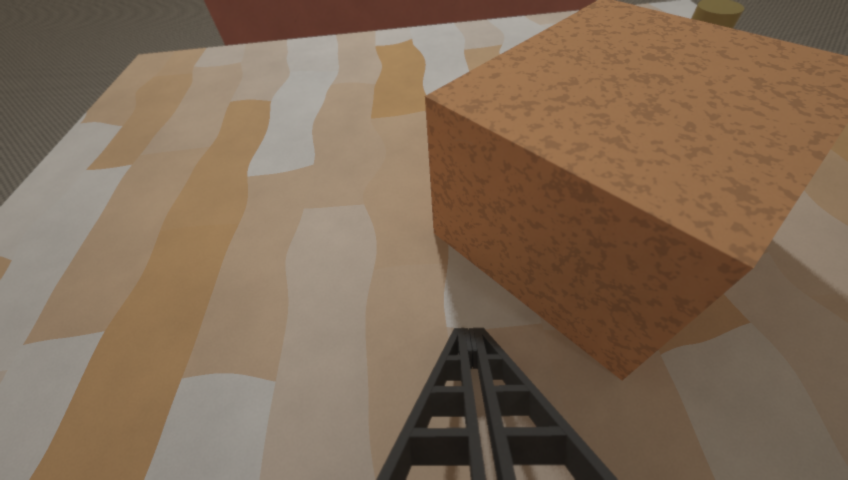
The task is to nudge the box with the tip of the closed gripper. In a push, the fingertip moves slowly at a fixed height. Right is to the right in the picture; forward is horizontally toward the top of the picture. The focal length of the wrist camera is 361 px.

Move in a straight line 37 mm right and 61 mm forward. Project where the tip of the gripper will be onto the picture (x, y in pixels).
(529, 225)

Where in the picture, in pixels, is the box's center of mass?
(611, 166)

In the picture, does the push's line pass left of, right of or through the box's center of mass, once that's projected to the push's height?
Left of it

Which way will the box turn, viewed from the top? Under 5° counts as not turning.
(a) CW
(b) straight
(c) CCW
a

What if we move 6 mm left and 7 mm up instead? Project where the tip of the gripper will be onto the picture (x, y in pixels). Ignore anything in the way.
(455, 330)
